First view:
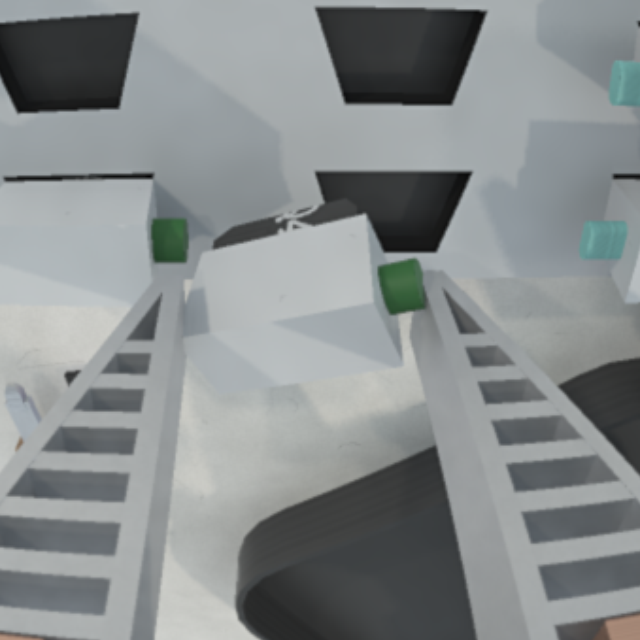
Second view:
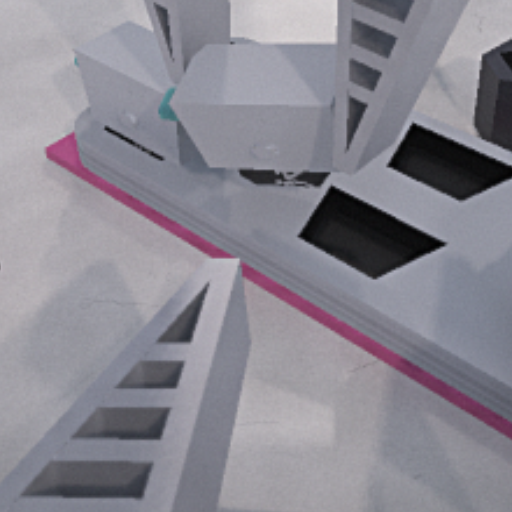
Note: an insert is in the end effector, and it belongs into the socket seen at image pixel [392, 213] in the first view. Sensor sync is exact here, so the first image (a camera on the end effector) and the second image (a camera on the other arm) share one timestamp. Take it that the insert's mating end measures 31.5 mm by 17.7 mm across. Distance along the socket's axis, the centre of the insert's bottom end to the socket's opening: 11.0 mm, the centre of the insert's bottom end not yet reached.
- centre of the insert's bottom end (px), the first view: x=300, y=235
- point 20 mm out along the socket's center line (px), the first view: x=405, y=260
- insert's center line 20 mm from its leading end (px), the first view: x=293, y=309
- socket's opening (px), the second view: x=361, y=234
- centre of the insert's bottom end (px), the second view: x=295, y=164
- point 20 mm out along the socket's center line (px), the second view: x=364, y=170
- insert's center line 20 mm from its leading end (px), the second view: x=273, y=106
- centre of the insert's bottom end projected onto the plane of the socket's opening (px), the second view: x=296, y=198
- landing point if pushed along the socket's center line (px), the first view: x=298, y=211
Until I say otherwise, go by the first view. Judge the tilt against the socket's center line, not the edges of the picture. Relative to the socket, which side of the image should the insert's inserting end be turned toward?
Left
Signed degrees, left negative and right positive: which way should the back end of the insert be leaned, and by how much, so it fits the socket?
+8°
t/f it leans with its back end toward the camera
false
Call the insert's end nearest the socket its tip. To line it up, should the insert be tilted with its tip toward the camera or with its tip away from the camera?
Tilt it 14° with its tip away from the camera.
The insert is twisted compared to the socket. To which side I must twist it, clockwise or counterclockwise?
Clockwise
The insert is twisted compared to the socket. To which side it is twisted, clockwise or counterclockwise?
Counterclockwise
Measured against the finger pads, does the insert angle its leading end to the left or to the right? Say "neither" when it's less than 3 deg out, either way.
right
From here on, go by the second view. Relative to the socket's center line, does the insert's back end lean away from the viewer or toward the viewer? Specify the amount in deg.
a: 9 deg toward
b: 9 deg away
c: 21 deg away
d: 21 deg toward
a
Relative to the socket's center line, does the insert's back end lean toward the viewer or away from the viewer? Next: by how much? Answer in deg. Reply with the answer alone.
9 deg toward
